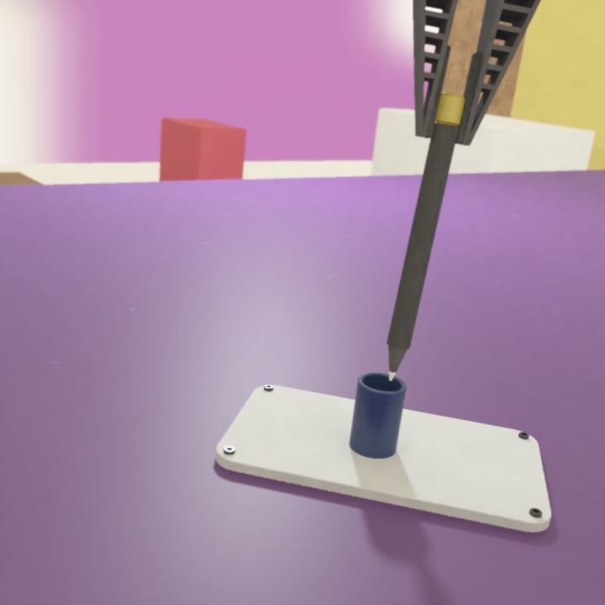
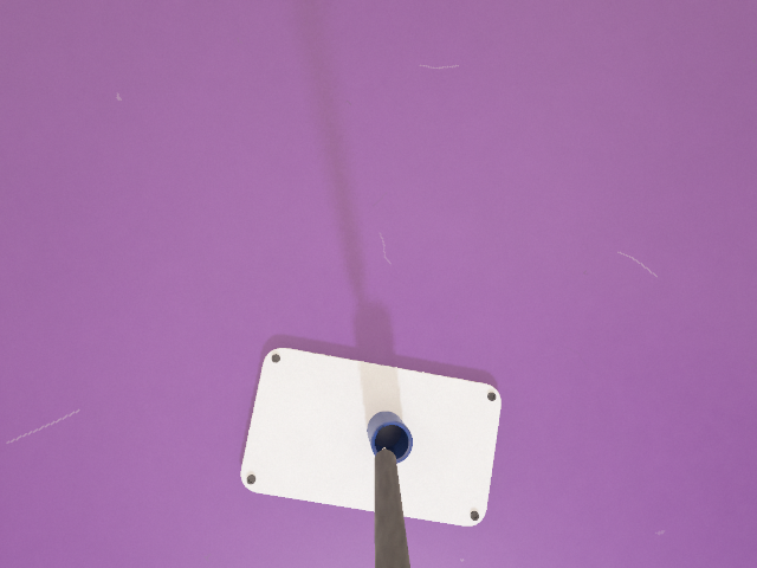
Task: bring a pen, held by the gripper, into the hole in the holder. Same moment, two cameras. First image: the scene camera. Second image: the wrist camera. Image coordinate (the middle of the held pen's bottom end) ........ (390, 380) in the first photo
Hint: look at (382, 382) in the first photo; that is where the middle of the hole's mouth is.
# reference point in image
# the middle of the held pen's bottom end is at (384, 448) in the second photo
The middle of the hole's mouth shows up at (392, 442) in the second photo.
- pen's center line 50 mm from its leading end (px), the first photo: (420, 245)
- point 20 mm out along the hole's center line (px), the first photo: (390, 330)
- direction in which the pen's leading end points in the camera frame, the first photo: [-0.18, 0.96, 0.21]
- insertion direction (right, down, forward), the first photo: [-0.10, 0.94, 0.32]
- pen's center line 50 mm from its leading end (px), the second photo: (388, 507)
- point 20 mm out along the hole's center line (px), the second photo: (398, 454)
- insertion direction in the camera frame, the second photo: [-0.08, 0.11, 0.99]
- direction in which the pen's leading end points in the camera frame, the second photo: [0.00, 0.00, 1.00]
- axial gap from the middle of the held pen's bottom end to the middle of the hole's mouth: 0.2 mm
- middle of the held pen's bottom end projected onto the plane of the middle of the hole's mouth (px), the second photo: (384, 448)
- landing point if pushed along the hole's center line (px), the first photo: (390, 380)
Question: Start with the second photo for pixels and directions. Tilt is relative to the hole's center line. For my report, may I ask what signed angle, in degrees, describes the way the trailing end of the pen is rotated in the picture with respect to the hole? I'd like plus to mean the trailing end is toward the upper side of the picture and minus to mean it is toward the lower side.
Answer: -7°
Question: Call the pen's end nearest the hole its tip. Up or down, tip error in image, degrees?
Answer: Up 7°
